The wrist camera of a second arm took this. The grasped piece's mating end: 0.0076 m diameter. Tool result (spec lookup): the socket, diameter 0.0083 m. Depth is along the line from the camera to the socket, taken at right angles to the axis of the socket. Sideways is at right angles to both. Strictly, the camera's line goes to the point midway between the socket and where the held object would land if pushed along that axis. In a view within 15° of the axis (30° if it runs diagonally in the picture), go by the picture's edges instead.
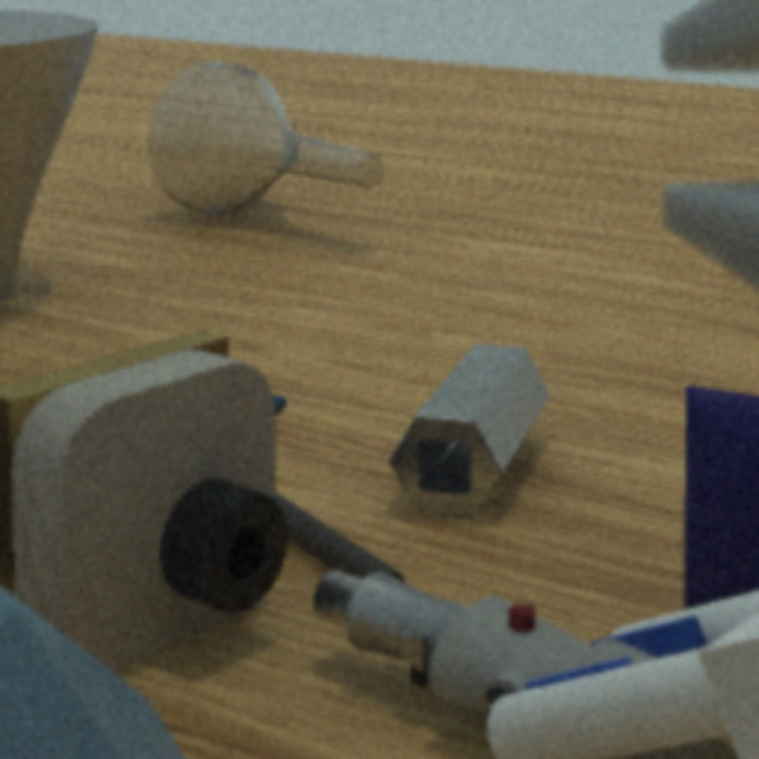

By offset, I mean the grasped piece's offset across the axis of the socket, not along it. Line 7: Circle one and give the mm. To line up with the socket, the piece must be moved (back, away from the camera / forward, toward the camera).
Forward, toward the camera, 9.2 mm

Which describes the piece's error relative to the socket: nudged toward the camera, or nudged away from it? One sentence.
It's nudged away from the camera.

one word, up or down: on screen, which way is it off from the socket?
down

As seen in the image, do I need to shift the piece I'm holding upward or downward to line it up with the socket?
upward

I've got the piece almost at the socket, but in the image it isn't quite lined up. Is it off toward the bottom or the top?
bottom
